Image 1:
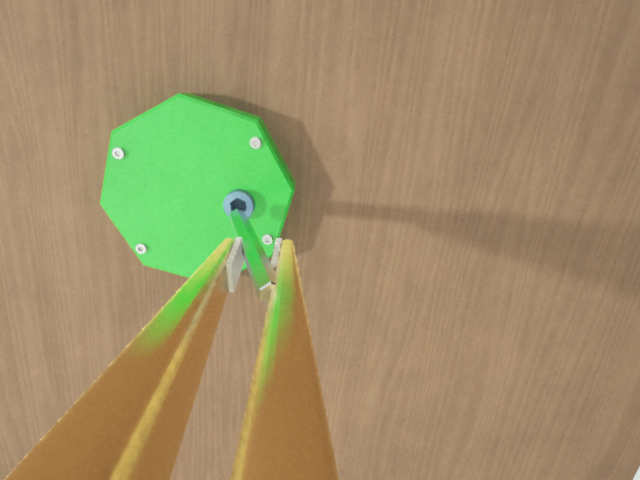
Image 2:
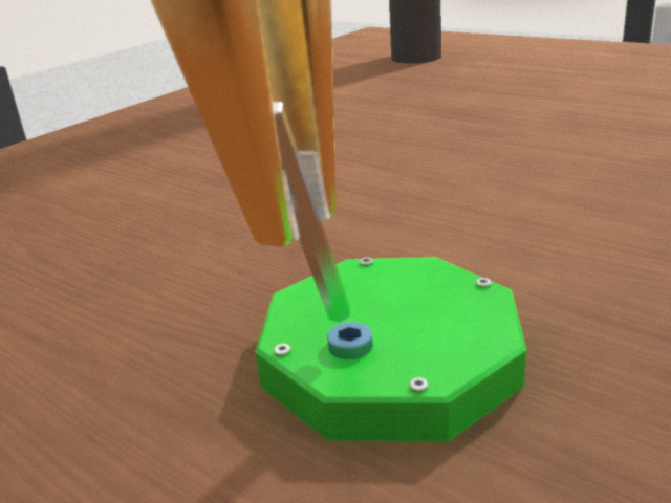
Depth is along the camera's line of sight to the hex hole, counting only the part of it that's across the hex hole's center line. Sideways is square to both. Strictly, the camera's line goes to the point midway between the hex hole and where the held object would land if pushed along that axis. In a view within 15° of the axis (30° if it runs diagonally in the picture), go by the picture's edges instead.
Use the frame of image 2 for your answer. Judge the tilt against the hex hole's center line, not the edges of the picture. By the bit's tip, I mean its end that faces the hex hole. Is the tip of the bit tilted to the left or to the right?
The tip is tilted to the right.
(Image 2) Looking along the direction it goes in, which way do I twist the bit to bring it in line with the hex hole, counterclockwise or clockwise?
Twist it 6° counterclockwise.
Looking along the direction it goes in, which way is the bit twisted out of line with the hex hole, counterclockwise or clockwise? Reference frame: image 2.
It's twisted 6° clockwise out of line.
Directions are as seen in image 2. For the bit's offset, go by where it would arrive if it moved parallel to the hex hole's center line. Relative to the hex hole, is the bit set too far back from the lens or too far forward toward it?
Too far back from the lens, 1.1 mm.
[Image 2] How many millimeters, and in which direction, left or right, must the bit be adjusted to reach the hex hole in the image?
2.5 mm, right
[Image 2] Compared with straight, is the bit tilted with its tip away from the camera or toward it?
It's tilted with its tip away from the camera.
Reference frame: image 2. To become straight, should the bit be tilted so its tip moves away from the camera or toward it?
It should be tilted so its tip moves toward the camera.
